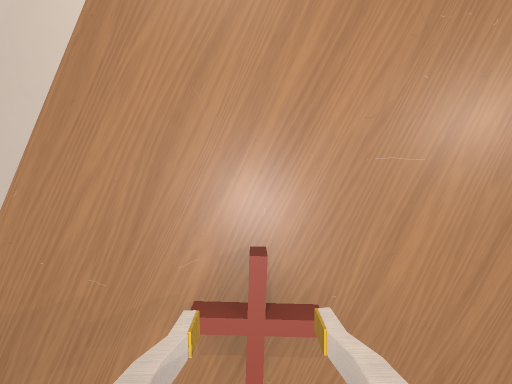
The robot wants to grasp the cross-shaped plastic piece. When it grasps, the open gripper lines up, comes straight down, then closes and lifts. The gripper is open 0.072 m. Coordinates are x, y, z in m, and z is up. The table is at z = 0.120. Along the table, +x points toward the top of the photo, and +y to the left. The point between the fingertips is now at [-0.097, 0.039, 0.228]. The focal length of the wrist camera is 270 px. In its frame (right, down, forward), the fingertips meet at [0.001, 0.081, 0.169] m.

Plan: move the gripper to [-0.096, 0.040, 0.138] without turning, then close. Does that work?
Yes

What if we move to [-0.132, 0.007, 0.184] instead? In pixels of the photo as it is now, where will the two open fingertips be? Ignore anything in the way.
[251, 332] and [341, 330]

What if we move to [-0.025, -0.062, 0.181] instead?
[340, 199] and [432, 197]
